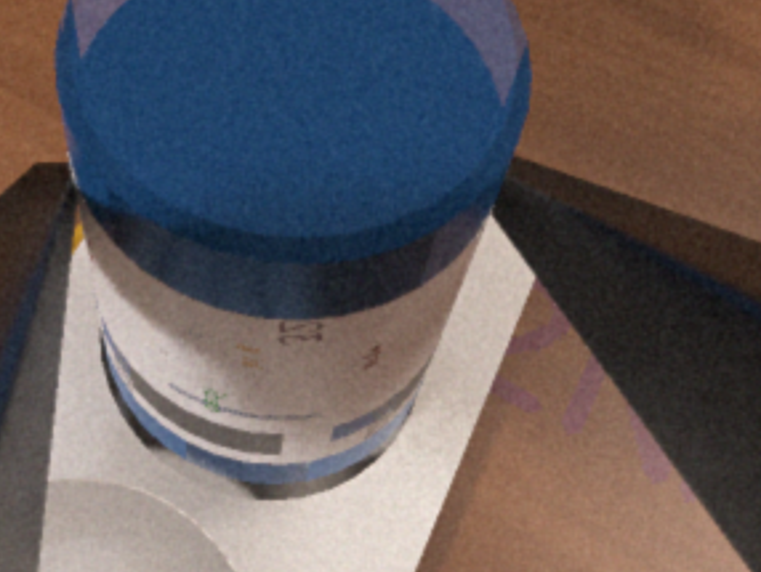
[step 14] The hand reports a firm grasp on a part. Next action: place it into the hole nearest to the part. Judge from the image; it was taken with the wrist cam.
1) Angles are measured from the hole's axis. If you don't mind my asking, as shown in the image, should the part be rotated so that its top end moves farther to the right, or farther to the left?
Its top end should move 2° farther to the right.
